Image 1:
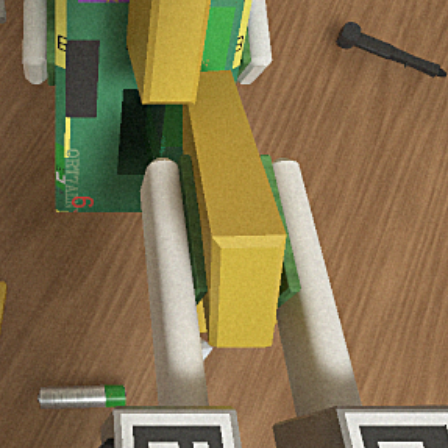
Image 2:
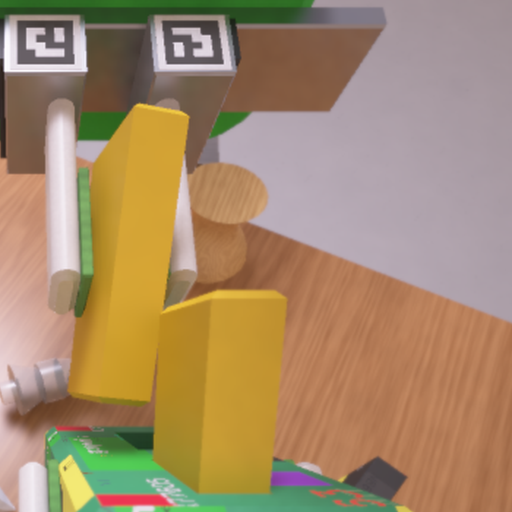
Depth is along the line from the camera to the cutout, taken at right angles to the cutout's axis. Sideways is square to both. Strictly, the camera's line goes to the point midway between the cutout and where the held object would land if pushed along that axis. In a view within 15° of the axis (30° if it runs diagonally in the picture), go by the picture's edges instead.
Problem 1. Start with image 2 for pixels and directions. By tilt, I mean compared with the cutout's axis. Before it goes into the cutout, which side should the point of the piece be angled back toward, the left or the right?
It should be angled back toward the right.
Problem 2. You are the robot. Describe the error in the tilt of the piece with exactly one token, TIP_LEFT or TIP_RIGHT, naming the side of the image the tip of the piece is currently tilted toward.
TIP_LEFT
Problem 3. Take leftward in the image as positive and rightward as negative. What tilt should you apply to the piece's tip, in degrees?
-5.1°
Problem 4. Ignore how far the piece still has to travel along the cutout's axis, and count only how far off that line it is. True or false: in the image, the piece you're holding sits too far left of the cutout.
True
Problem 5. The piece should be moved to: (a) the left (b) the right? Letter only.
b
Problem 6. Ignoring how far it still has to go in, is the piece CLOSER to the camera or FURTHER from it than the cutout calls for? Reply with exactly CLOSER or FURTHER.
CLOSER
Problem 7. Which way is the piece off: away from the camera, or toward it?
toward
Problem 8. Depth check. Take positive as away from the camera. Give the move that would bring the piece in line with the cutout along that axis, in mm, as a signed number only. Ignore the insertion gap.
+13.4
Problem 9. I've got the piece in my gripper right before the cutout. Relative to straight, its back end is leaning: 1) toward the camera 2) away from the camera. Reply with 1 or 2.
2
